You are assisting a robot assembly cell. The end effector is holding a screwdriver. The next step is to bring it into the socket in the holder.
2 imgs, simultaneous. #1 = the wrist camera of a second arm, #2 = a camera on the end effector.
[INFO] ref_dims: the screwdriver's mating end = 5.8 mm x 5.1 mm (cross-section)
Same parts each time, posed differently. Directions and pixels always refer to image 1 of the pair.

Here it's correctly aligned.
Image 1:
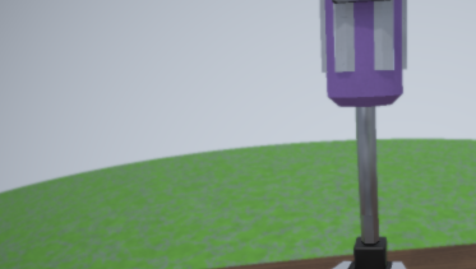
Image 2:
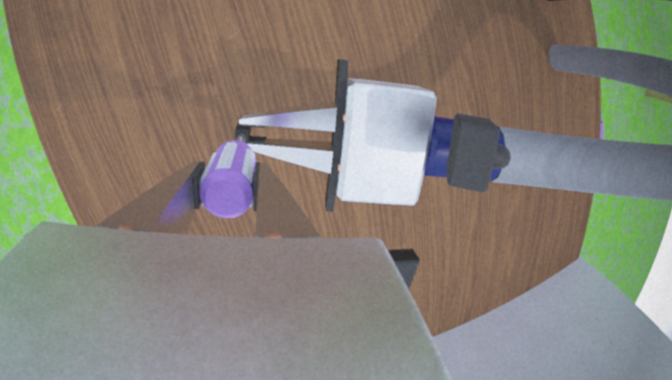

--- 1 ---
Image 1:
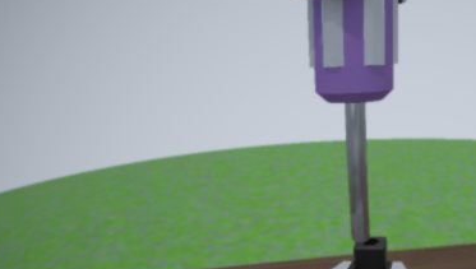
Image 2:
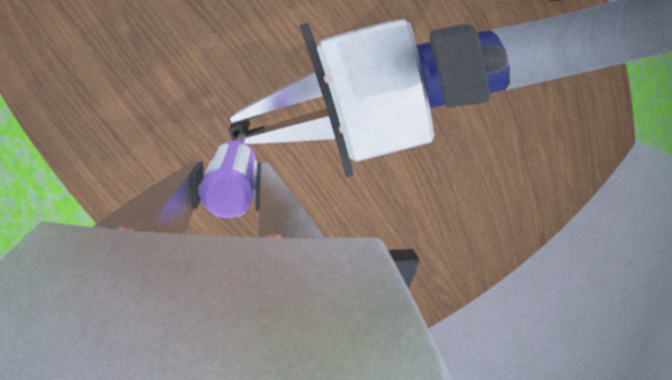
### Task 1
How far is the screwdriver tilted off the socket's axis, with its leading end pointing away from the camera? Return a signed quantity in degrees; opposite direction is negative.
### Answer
2.0
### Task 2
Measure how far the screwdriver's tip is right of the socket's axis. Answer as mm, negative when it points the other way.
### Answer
-3.1
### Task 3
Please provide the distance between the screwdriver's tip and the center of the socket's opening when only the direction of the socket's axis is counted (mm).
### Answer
1.9

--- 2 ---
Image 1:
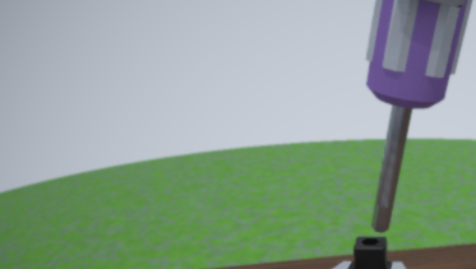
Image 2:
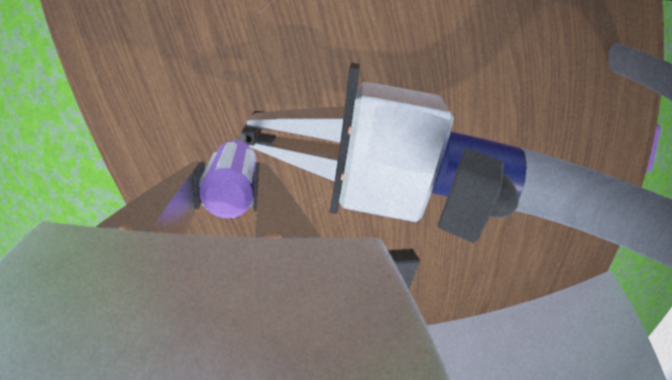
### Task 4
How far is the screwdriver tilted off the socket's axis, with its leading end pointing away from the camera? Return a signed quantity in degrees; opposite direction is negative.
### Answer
11.6
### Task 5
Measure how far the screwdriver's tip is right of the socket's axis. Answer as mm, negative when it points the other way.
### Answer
3.2
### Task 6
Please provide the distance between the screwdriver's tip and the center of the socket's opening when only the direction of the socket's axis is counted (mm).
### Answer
3.2
